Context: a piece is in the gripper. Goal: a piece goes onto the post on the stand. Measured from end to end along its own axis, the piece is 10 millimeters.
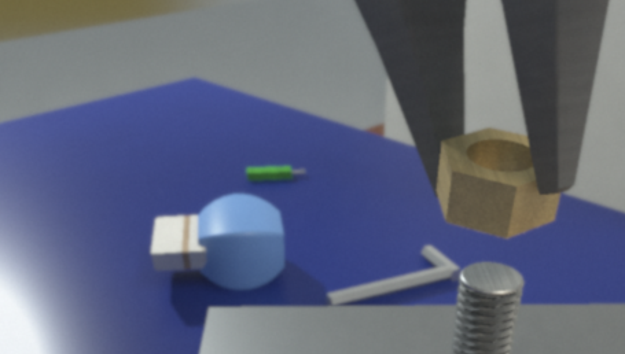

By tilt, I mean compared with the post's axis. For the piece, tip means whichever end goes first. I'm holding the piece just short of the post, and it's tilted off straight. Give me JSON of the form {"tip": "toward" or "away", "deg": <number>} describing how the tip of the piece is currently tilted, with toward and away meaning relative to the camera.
{"tip": "away", "deg": 6.0}
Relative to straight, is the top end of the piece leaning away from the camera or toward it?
It leans 6.0 degrees toward the camera.
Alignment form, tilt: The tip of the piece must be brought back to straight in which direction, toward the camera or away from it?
The tip must be brought back 6.0° toward the camera.
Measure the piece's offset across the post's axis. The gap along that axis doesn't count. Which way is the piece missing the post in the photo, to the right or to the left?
It's missing it to the left.
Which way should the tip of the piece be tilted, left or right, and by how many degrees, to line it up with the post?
Right, 1.6 degrees
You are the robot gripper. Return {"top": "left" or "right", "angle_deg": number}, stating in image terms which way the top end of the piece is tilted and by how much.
{"top": "right", "angle_deg": 1.6}
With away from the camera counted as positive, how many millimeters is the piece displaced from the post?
4 mm
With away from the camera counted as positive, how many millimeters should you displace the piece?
-4 mm
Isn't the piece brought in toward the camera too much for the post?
No
